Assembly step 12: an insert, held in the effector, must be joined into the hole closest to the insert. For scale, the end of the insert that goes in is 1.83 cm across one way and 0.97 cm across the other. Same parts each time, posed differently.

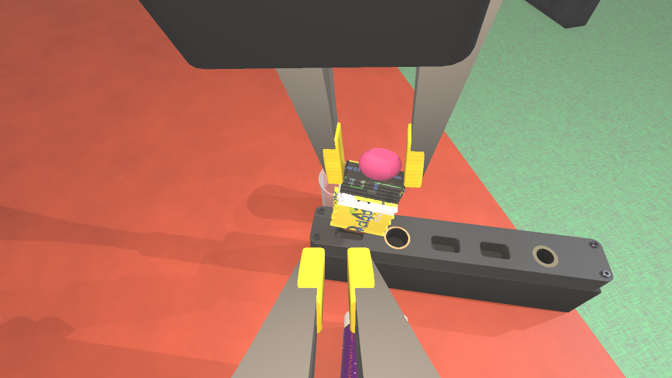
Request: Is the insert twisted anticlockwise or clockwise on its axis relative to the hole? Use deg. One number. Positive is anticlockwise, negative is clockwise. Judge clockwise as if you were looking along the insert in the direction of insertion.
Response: 0.0

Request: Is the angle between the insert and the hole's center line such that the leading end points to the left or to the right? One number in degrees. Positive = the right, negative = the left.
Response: -8.1

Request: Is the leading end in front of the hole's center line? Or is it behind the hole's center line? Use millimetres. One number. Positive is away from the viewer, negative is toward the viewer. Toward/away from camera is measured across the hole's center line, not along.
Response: -1.8
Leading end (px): (355, 227)
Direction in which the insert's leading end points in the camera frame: [-0.16, 0.60, 0.79]

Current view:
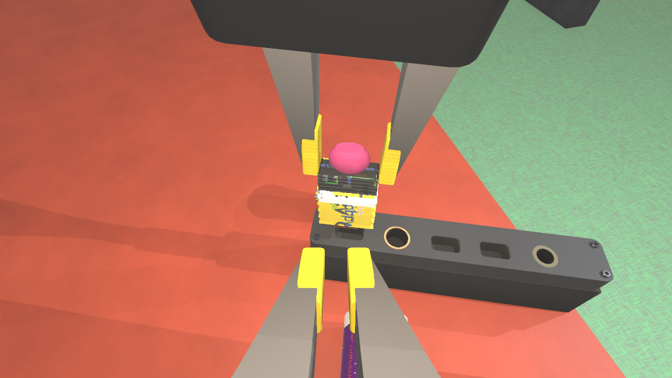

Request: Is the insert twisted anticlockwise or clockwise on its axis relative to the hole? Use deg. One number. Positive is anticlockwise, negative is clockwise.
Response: 0.0

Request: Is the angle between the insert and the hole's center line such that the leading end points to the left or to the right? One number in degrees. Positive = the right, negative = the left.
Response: 1.5

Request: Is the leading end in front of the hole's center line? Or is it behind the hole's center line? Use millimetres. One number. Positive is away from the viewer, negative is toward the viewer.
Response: 2.5
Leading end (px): (347, 223)
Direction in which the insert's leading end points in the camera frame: [0.01, 0.62, 0.79]

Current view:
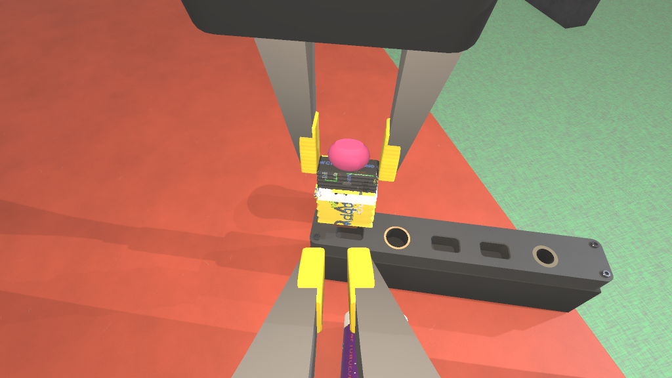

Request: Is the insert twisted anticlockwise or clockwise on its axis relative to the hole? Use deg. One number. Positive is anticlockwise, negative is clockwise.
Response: 1.0

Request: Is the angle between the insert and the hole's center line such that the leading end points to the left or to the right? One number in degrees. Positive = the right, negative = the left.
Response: 1.0

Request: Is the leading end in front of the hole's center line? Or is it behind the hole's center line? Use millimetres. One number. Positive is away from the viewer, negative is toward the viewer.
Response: 1.5
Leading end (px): (345, 222)
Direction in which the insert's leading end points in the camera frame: [0.00, 0.63, 0.78]

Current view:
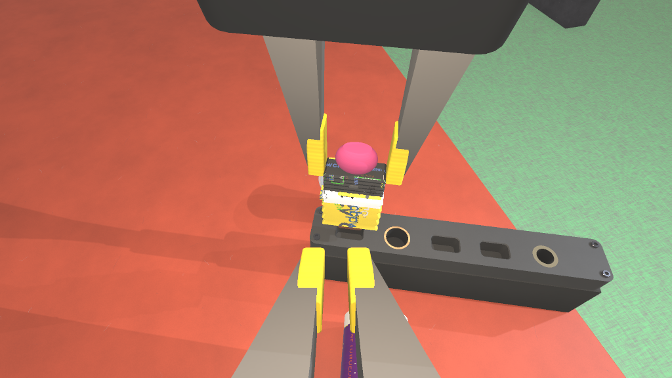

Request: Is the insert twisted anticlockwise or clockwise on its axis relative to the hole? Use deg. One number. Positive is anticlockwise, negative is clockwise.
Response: 0.0

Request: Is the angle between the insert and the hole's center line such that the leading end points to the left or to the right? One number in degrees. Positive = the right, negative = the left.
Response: 0.0

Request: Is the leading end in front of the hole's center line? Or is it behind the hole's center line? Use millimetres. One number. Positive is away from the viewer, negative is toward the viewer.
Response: 0.0
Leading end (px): (350, 223)
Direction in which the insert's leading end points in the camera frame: [-0.02, 0.62, 0.79]

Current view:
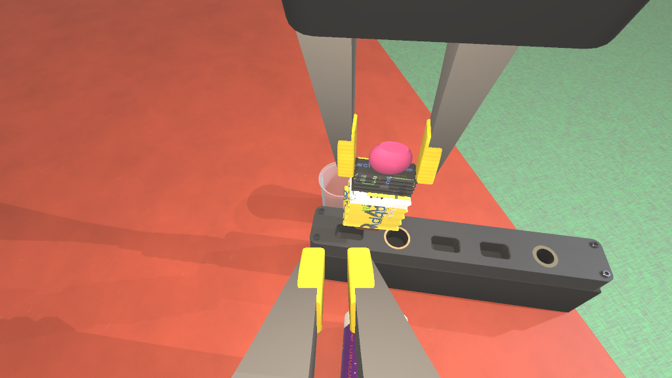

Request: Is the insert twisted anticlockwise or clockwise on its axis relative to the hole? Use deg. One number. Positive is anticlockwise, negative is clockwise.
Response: 5.1

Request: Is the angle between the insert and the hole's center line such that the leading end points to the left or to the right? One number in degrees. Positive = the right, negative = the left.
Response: -5.5

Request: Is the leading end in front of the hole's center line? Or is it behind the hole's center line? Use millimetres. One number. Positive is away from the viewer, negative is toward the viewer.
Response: -0.8
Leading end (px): (367, 224)
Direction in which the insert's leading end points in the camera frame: [-0.12, 0.62, 0.78]
